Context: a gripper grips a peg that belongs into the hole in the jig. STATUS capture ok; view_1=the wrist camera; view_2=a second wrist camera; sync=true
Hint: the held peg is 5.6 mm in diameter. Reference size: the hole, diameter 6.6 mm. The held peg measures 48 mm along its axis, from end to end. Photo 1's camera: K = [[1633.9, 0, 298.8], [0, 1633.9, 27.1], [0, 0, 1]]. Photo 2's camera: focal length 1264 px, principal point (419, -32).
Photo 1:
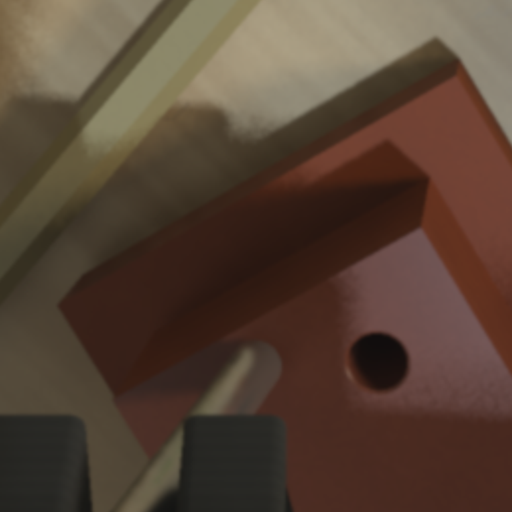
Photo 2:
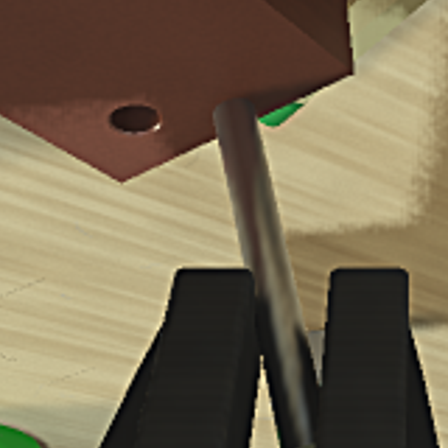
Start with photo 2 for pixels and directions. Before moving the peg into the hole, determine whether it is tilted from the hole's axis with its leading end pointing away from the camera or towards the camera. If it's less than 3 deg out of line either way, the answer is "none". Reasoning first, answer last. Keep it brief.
If it were straight, the peg would be seen about 56° from end-on
It's seen about 52° from end-on
Its back end leans 56 - 52 = 4° towards the camera, so its leading end points away from the camera
So: away

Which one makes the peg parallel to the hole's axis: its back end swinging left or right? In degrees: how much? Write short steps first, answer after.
Leading end at (233, 111)
30 mm back along its center line: (276, 309)
If it were straight, that would be at (241, 322)
The difference has a component of 34.9 px right
At about 8.55 px/mm, that's 34.9 / 8.55 = 4.1 mm
Its back end leans asin(4.1 / 30) = 8° that way, so its leading end points left
So: left, 8 deg

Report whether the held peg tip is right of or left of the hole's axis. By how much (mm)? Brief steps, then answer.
Leading end at (233, 111), hole at (135, 120)
Gap along the axis ≈ 0.6 mm
Pushed straight in, it lands at (233, 108)
Its miss has a component of 98.6 px right
Scale that way ≈ 7.62 px/mm
Offset = 98.6 / 7.62 = 12.9 mm
So: right, 12.9 mm

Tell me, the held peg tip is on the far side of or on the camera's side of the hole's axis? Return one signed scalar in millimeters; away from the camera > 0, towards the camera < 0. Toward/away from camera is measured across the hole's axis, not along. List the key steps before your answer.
Photo 2: leading end at (233, 111), hole at (135, 120)
Photo 1: leading end at (256, 364), hole at (377, 362)
Let g be the gap along the axis, d the offset away from photo 2's camera, and s the offset to the right in photo 2
s ≈ 12.9 mm
In photo 2 it looks -1.2 mm out along the axis: 0.83 g + 0.56 d - 0.03 s = -1.2
In photo 1 it looks 3.1 mm out along the axis: 0.35 g - 0.93 d + 0.05 s = 3.1
Solving: g = 0.6 mm, d = -2.4 mm
So: -2.4
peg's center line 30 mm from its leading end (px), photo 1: (162, 493)
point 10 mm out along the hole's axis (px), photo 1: (370, 397)
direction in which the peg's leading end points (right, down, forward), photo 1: [0.26, -0.20, 0.94]
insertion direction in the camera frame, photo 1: [0.12, -0.15, 0.98]
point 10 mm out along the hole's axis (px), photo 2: (133, 185)
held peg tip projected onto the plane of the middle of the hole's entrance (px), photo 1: (257, 362)

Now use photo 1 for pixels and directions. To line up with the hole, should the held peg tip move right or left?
right

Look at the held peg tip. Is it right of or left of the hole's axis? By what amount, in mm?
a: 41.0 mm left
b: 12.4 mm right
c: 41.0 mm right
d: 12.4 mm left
d
